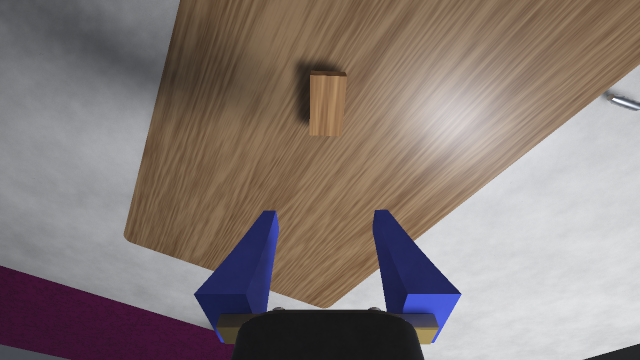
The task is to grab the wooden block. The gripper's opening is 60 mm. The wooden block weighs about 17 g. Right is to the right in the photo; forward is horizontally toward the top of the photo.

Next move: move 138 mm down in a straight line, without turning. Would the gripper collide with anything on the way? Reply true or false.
true
